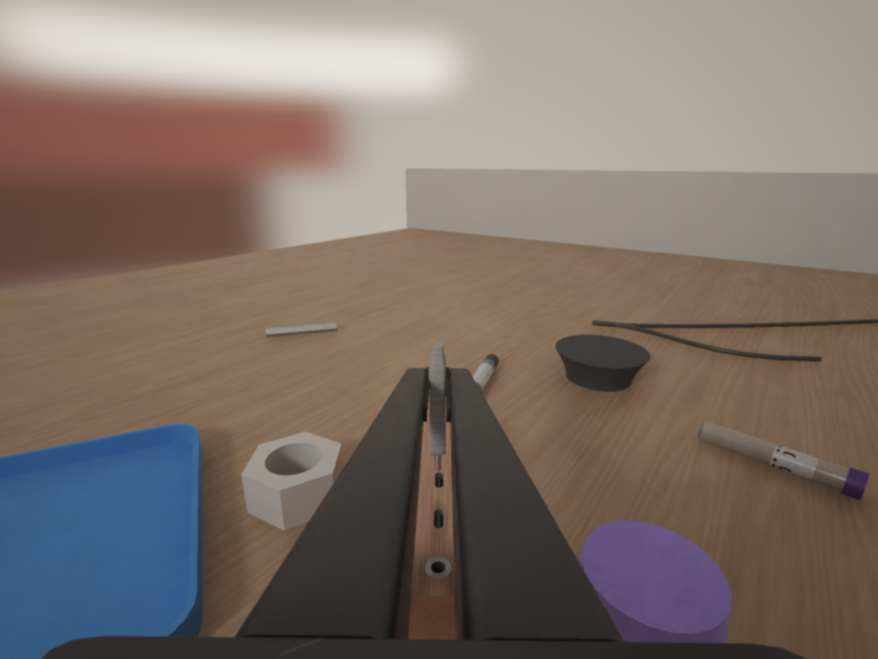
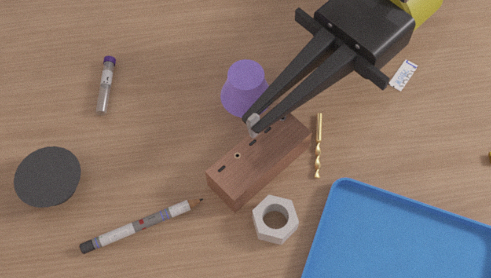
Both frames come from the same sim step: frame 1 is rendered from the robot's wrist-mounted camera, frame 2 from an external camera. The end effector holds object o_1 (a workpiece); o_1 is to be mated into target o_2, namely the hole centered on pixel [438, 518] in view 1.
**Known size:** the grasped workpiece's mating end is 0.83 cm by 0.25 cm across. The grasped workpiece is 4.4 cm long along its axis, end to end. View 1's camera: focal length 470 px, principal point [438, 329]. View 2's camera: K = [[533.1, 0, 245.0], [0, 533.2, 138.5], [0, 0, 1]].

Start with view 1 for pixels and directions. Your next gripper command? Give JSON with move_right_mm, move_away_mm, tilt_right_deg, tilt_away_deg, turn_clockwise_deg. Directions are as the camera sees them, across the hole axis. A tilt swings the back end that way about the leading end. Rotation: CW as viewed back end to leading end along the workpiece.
{"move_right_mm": 0.4, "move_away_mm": -15.4, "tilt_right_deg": 0, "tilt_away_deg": -9, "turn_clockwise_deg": 0}
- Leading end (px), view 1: [437, 466]
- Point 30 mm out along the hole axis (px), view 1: [439, 439]
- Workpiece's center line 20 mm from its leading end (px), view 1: [437, 412]
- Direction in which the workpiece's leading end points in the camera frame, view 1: [0.00, 0.98, 0.18]
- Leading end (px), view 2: [256, 135]
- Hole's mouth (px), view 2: [267, 129]
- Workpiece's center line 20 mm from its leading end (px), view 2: [254, 127]
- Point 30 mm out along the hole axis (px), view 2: [268, 114]
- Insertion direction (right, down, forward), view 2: [0.01, 0.46, 0.89]
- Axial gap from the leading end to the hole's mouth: 9.4 mm
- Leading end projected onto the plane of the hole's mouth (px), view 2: [256, 139]
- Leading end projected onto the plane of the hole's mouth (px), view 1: [437, 488]
